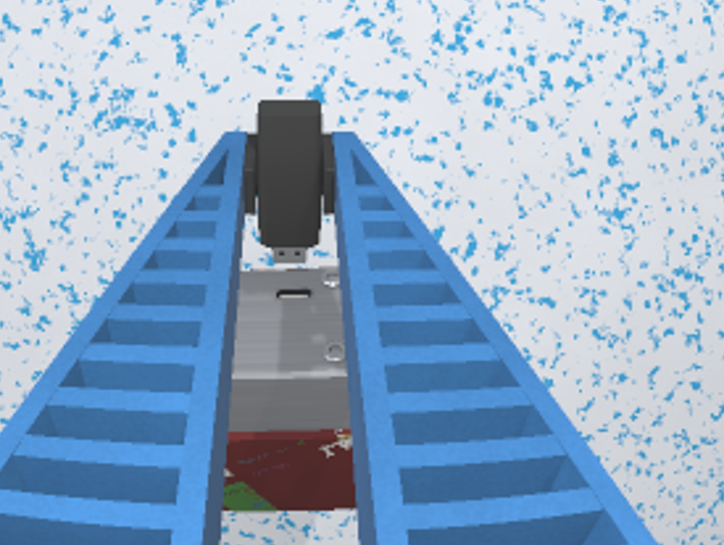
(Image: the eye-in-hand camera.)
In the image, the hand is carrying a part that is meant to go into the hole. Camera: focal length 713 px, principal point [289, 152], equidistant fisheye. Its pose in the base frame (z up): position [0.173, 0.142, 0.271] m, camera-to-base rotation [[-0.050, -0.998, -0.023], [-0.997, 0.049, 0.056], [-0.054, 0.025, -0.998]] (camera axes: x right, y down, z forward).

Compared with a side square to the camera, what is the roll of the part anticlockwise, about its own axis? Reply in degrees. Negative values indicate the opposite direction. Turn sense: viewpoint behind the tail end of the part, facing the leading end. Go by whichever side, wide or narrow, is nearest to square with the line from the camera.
0
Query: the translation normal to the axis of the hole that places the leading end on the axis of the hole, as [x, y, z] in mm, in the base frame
[-0.5, -0.3, 0.7]
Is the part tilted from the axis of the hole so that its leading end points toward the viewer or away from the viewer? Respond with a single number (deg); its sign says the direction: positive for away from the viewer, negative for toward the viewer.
-6
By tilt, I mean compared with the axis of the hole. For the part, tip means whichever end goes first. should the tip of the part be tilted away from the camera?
yes
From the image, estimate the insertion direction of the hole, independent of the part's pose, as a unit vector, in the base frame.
[-0.82, 0.00, -0.57]
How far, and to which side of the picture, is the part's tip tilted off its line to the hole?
5° to the left
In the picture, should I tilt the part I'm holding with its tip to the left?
No
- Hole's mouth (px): [293, 293]
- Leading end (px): [289, 261]
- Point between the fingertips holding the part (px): [289, 154]
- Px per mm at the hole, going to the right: 4.1
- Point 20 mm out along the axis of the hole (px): [287, 234]
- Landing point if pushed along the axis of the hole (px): [292, 291]
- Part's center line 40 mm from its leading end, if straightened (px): [275, 119]
